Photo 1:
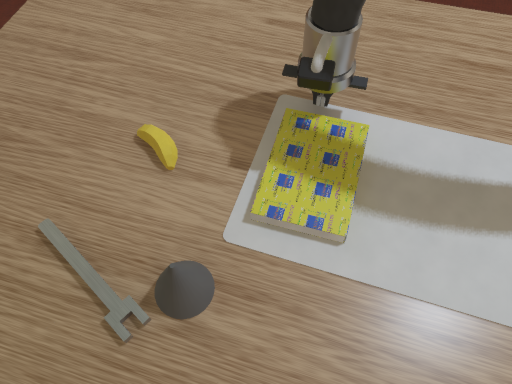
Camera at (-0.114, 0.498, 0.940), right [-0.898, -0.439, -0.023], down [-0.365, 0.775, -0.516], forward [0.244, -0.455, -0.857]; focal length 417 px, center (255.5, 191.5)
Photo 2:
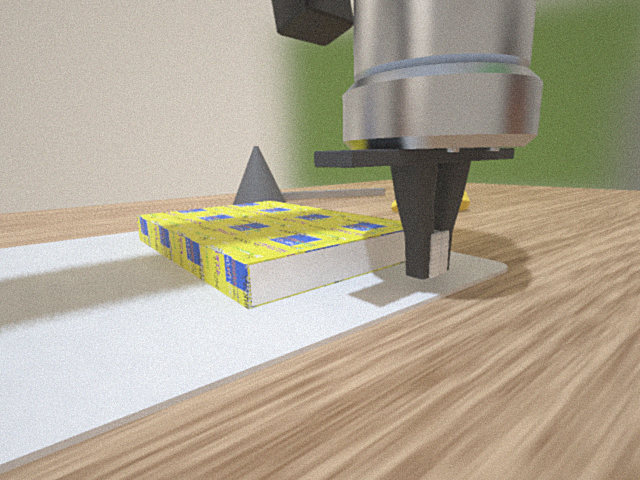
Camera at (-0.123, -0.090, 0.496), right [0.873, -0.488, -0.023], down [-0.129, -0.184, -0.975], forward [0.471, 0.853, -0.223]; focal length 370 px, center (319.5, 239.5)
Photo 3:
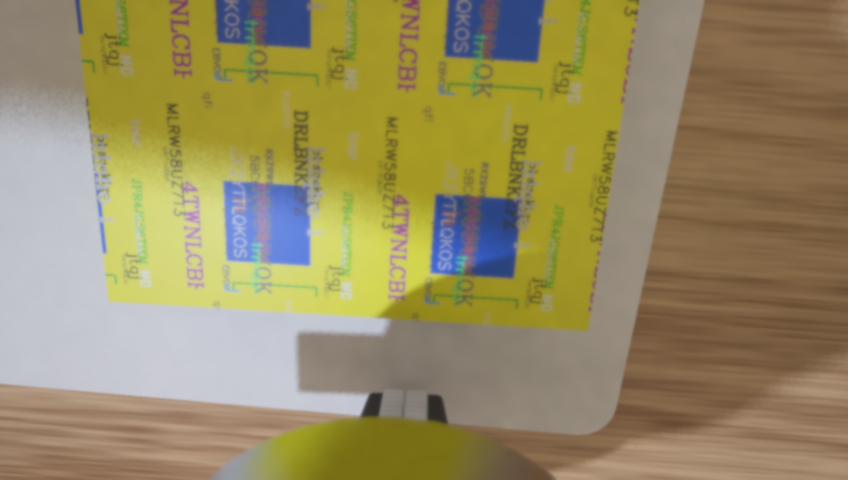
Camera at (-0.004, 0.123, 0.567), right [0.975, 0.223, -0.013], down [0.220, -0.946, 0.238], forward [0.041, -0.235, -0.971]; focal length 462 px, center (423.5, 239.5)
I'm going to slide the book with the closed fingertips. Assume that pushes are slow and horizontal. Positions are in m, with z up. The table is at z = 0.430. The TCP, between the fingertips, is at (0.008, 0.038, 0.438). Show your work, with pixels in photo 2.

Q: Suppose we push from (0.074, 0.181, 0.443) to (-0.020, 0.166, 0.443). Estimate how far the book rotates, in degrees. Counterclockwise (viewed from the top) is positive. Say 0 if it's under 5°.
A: Center of mass: (264, 233)
Path: (364, 213) to (275, 228)
Looking along the push, its line passes 0.001 m left of the center of mass.
That leaves almost no lever to turn it.
Answer: 0
